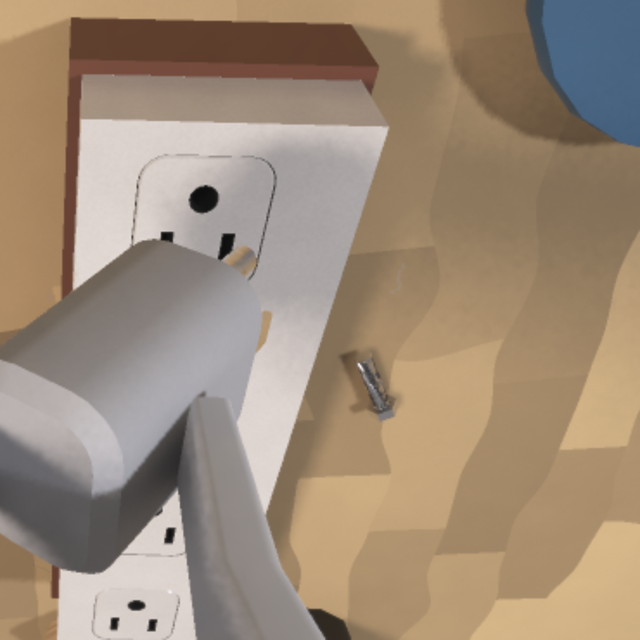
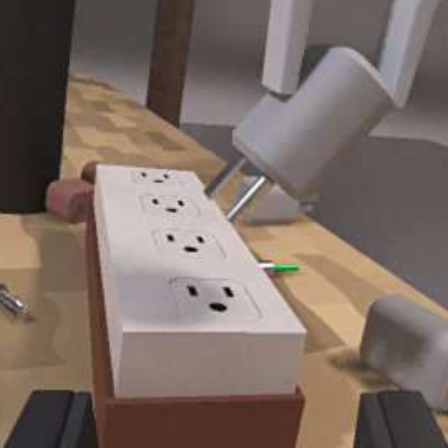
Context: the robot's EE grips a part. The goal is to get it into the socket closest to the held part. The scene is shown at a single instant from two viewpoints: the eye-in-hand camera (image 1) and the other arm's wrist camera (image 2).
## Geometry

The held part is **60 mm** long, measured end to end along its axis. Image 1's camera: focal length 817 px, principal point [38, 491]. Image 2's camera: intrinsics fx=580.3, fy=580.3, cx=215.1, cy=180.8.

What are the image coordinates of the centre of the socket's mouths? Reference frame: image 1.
[199, 226]
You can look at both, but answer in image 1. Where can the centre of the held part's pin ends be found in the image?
[238, 288]
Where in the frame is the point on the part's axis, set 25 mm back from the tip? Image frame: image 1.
[164, 358]
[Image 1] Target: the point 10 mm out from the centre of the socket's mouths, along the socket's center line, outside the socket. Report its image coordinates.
[204, 252]
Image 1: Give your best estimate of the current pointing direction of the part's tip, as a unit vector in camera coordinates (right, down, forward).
[0.60, -0.58, 0.55]
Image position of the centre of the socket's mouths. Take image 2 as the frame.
[213, 298]
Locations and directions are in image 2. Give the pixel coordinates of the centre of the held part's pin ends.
[224, 214]
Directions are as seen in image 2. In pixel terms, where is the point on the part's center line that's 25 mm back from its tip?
[278, 153]
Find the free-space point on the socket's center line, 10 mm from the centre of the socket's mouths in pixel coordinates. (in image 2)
[218, 271]
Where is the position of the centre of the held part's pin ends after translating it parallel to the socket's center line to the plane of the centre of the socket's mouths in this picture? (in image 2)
[209, 307]
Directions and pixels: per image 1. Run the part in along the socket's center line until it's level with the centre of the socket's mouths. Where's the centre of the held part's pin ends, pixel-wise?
[218, 198]
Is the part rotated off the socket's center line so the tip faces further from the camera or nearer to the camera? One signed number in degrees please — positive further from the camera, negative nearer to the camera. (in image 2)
-12
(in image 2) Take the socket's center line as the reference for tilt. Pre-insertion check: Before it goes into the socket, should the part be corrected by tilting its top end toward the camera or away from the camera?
Its top end should be tilted 12° toward the camera.
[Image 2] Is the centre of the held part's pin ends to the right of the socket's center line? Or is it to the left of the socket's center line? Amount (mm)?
1 mm left
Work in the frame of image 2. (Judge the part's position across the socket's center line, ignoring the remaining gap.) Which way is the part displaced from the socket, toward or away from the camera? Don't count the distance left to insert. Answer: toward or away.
toward
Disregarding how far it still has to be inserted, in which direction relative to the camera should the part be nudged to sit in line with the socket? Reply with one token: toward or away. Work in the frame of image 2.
away
